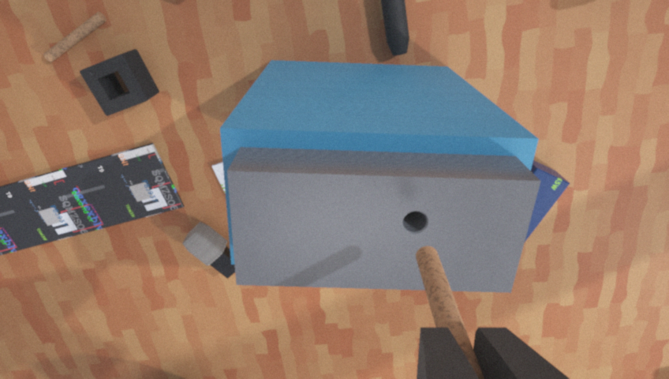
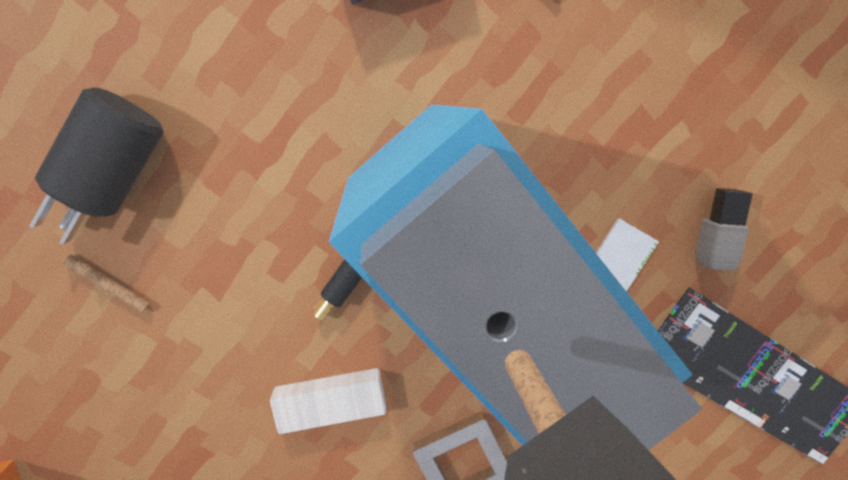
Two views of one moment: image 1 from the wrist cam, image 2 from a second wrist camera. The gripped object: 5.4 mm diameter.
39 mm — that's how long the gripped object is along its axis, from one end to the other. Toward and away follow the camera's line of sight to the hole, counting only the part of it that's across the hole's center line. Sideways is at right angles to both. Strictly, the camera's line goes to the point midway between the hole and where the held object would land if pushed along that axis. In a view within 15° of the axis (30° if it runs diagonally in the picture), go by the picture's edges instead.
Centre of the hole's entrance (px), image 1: [414, 222]
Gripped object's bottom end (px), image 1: [426, 255]
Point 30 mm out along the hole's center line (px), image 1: [437, 290]
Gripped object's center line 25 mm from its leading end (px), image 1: [450, 327]
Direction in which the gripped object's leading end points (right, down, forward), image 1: [0.00, -0.44, 0.90]
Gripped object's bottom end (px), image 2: [518, 362]
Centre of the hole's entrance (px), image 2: [501, 326]
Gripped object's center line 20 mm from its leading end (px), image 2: [548, 417]
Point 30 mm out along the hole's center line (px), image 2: [539, 393]
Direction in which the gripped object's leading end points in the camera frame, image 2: [-0.09, -0.25, 0.97]
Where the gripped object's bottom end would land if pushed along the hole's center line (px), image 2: [499, 328]
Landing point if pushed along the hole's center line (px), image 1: [415, 220]

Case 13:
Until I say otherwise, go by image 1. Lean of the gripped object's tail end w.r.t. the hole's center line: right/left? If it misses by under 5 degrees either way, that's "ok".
ok

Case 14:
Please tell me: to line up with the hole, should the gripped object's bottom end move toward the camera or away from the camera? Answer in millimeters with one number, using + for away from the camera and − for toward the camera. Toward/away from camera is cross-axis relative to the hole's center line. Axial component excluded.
1

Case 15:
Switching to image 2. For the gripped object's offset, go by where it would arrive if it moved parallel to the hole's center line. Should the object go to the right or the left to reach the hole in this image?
The right
